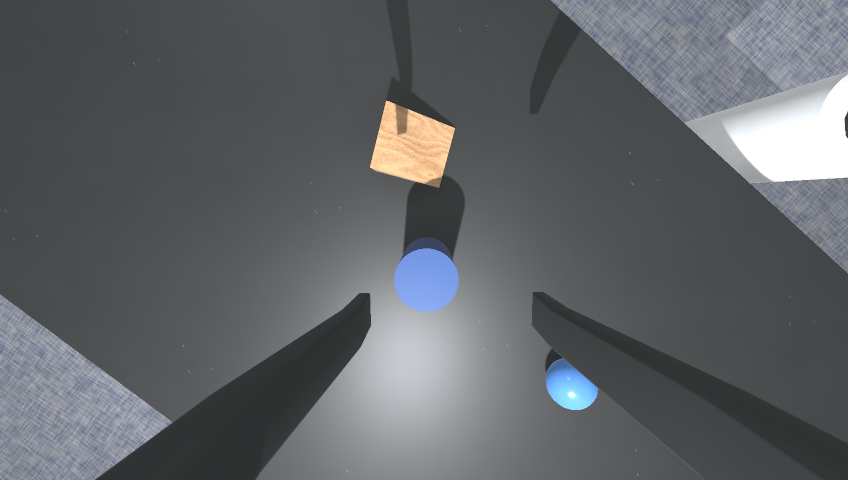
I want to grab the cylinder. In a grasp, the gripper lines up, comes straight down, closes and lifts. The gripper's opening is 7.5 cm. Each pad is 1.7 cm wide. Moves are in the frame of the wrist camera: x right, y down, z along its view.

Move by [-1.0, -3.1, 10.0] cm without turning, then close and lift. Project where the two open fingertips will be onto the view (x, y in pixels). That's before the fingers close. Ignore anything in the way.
[378, 242] and [476, 241]

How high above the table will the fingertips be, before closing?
5.2 cm

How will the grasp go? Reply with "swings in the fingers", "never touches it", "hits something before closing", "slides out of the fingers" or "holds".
slides out of the fingers

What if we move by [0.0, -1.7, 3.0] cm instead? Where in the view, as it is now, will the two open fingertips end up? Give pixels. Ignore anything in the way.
[379, 268] and [514, 267]

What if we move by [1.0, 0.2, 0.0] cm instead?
[392, 314] and [554, 313]

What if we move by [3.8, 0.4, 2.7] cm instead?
[447, 307] and [585, 307]

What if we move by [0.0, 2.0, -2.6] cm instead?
[359, 375] and [554, 375]

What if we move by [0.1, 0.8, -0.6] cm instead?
[371, 330] and [539, 329]

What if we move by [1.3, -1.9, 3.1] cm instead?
[403, 264] and [538, 263]

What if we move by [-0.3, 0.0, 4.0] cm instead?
[376, 295] and [504, 295]

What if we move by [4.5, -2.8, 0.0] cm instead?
[467, 249] and [629, 247]
